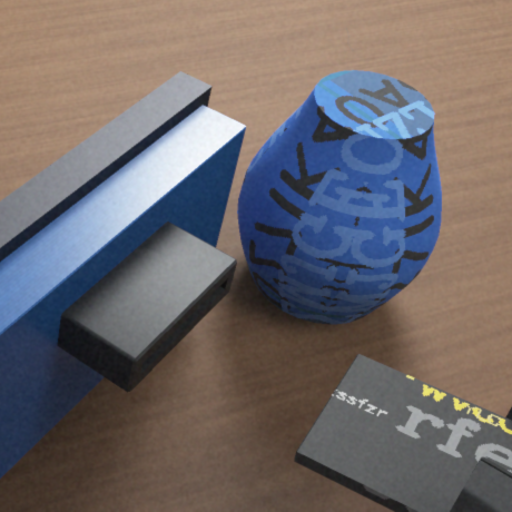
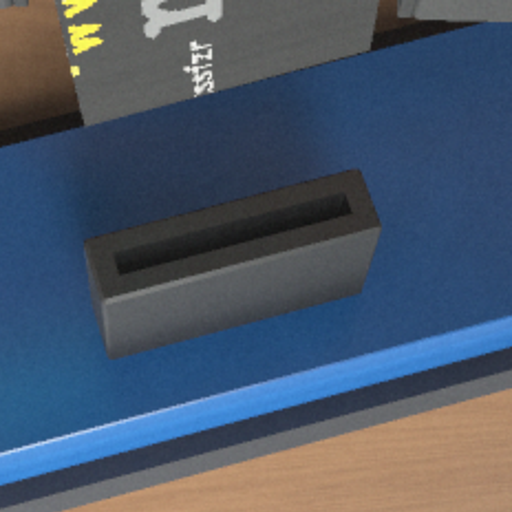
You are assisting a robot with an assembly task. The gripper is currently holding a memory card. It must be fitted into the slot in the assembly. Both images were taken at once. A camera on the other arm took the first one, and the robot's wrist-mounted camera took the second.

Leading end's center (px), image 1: (327, 404)
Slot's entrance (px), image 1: (186, 324)
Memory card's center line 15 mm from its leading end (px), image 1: (428, 451)
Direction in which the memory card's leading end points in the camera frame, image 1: [-0.82, -0.35, 0.46]
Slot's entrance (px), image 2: (232, 233)
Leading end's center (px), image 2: (223, 78)
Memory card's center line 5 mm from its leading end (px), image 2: (222, 43)
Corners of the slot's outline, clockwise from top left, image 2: (112, 253), (344, 191), (352, 213), (119, 275)
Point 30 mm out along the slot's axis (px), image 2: (251, 33)
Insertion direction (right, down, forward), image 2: [0.03, 0.28, 0.96]
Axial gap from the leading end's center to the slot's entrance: 24 mm
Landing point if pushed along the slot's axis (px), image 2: (213, 229)
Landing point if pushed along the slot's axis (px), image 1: (190, 322)

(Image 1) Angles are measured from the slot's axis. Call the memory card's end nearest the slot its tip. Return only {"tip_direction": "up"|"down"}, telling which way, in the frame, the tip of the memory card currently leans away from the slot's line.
{"tip_direction": "down"}

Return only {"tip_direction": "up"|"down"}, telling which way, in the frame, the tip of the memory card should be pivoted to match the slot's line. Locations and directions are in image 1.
{"tip_direction": "up"}

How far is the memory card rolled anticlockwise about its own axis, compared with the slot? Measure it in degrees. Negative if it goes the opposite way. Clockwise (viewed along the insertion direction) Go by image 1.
-2

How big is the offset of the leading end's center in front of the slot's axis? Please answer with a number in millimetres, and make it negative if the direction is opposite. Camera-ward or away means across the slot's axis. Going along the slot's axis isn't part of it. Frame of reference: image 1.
-2

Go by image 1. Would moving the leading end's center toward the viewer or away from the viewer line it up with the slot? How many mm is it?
2 mm toward

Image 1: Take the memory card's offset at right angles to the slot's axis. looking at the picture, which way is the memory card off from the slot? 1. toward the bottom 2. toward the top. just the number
2

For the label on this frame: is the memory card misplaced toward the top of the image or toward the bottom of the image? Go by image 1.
Top
